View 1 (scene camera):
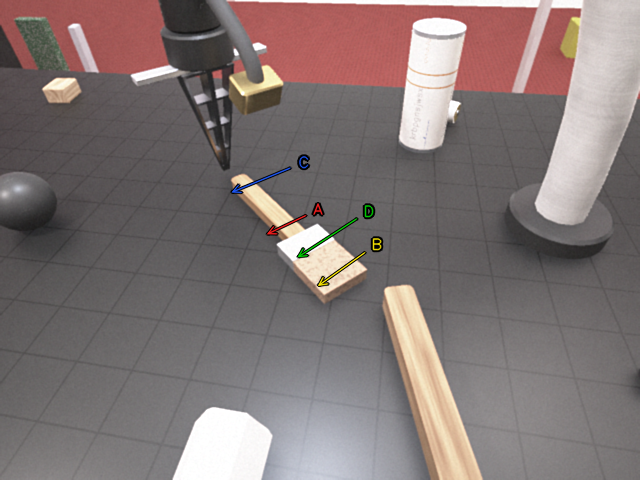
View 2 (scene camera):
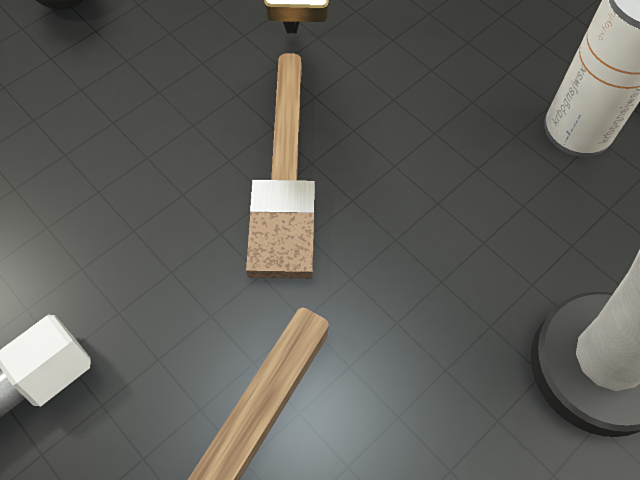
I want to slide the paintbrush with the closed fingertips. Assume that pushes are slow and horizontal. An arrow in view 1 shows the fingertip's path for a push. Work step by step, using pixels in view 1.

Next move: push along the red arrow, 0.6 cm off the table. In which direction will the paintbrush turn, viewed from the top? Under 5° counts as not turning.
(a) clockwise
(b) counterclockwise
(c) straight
Center of mass: [295, 236]
Path: [305, 215] to [268, 233]
Looking along the push, its line passes 2.0 cm right of the center of mass.
Pushing on the right turns it counterclockwise.
Answer: b
